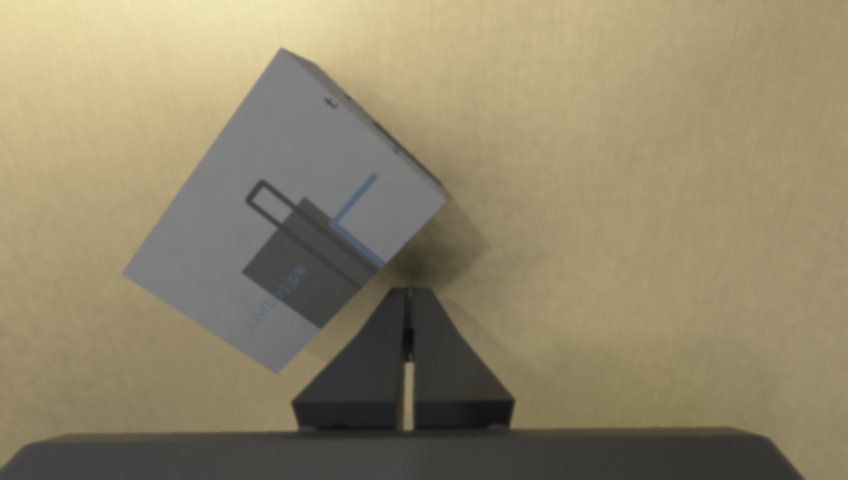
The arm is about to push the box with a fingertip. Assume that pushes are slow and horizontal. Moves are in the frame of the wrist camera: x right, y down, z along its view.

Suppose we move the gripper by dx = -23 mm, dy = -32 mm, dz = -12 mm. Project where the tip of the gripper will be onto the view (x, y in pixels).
(337, 212)

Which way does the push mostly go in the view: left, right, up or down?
up

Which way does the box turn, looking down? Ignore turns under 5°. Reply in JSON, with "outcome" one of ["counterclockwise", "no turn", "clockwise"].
{"outcome": "counterclockwise"}
